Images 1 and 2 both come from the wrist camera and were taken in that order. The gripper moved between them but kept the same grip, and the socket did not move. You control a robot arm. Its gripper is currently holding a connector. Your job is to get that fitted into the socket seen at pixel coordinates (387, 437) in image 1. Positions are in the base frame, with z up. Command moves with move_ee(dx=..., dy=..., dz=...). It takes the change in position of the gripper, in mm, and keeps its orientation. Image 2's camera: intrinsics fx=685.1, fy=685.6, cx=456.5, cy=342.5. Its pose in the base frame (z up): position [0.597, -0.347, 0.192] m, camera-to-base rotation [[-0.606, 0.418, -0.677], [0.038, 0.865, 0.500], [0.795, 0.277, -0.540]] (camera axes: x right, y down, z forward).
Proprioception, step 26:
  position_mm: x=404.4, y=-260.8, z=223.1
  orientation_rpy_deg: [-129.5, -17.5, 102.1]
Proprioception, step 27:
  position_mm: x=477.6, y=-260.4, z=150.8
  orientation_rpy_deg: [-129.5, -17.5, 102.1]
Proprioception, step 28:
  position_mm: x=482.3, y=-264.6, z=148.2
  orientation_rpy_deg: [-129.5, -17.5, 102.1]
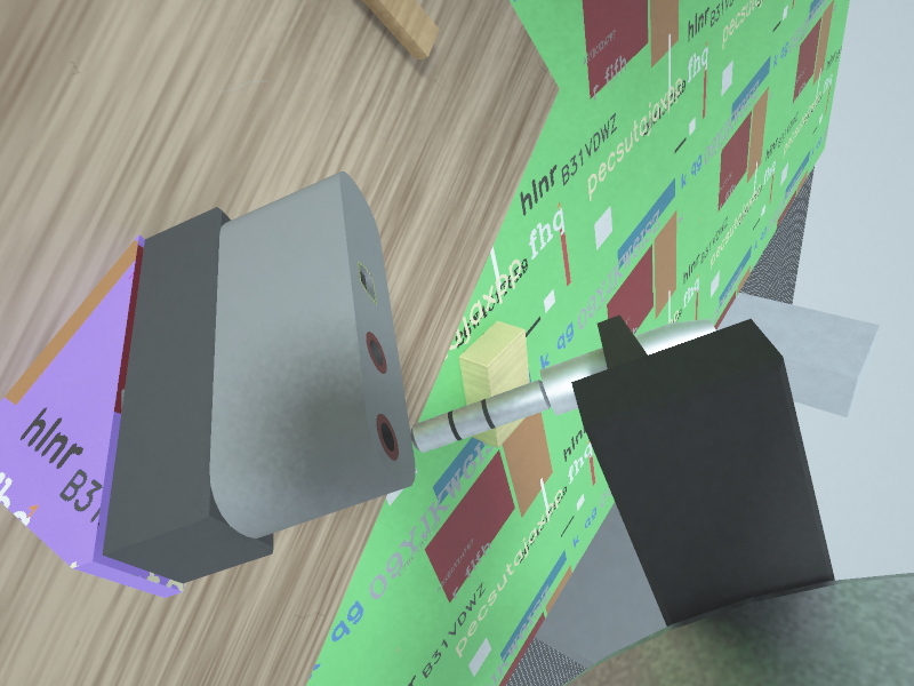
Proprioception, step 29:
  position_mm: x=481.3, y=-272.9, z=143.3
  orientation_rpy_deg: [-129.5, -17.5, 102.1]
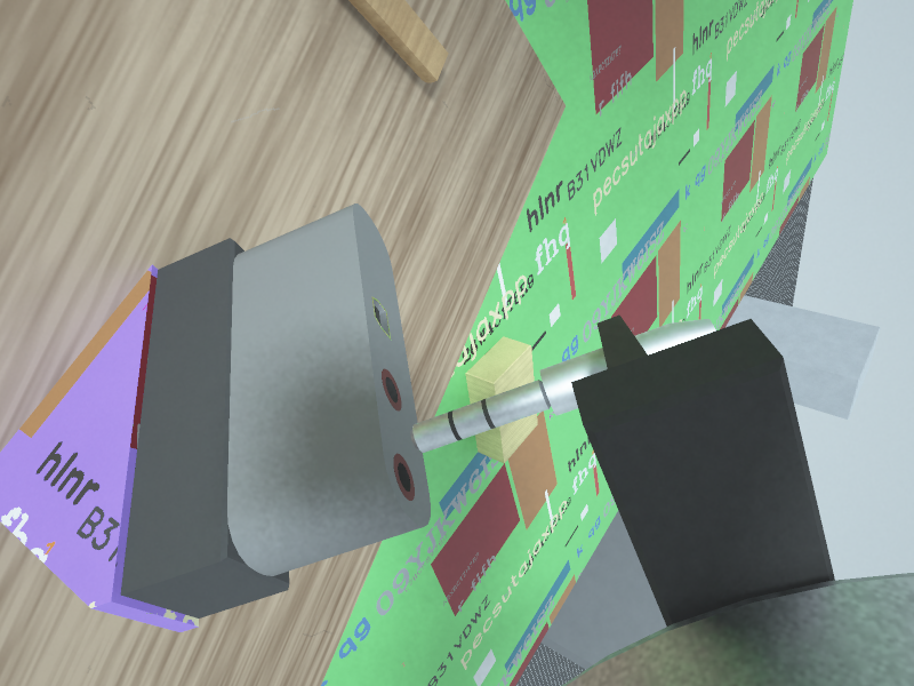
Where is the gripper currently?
x=481.3, y=-272.9, z=143.3
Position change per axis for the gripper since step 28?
x=-1.0, y=-8.3, z=-4.9
